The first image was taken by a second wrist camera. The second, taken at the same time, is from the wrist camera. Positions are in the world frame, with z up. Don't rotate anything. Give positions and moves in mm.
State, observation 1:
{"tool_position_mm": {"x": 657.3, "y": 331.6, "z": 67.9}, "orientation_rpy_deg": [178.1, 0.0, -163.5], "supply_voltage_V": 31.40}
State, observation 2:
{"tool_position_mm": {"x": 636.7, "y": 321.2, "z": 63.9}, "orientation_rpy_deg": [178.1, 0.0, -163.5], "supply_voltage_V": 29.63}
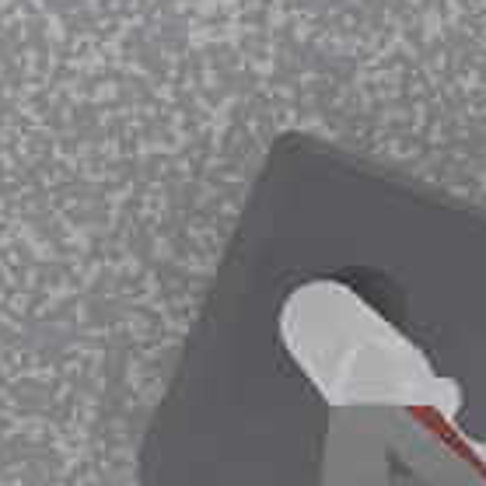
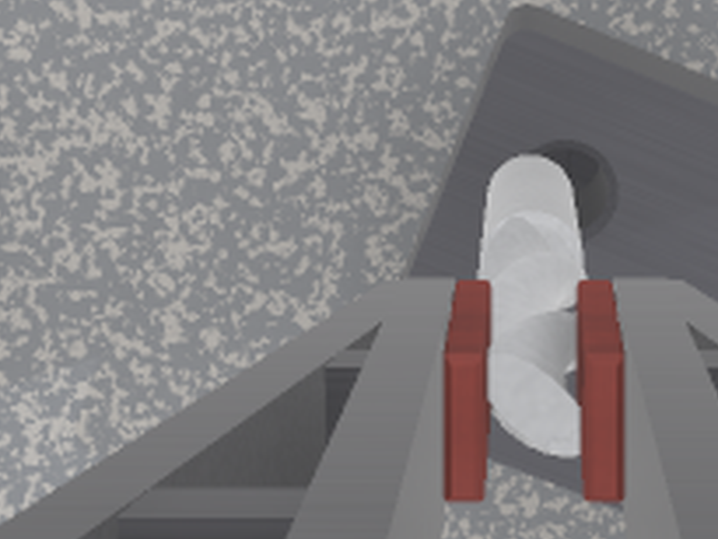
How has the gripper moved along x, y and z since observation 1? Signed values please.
{"x": -20.6, "y": -10.4, "z": -4.0}
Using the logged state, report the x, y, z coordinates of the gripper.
{"x": 636.7, "y": 321.2, "z": 63.9}
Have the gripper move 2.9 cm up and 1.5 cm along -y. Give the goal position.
{"x": 636.7, "y": 306.2, "z": 92.9}
